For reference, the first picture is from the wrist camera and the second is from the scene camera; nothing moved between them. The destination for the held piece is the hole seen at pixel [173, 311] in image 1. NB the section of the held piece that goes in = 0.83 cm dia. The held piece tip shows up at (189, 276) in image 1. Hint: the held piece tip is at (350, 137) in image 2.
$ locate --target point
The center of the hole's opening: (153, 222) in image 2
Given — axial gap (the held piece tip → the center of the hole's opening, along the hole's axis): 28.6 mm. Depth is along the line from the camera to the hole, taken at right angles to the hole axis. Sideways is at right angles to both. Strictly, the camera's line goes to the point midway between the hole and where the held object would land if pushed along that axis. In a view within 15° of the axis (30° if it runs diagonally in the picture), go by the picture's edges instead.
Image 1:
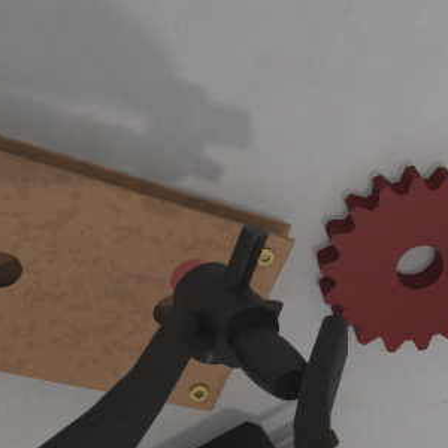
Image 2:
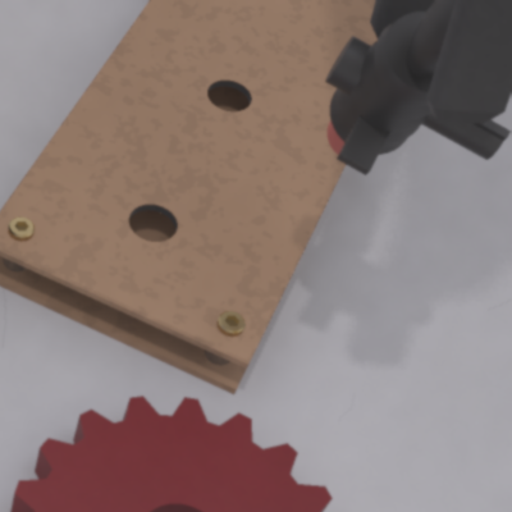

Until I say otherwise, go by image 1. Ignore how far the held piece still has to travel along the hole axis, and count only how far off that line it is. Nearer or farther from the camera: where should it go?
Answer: farther
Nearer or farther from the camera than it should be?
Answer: nearer
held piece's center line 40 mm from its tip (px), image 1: (282, 373)
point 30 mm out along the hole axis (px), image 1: (172, 389)
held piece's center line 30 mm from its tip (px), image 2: (438, 40)
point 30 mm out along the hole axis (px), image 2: (189, 96)
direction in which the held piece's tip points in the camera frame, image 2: [-0.09, 0.21, 0.97]
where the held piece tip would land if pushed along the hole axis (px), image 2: (295, 254)
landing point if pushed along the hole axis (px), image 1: (187, 214)
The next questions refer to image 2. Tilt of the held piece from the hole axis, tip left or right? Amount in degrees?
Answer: left, 8 degrees
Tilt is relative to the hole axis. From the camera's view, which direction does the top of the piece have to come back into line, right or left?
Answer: Left
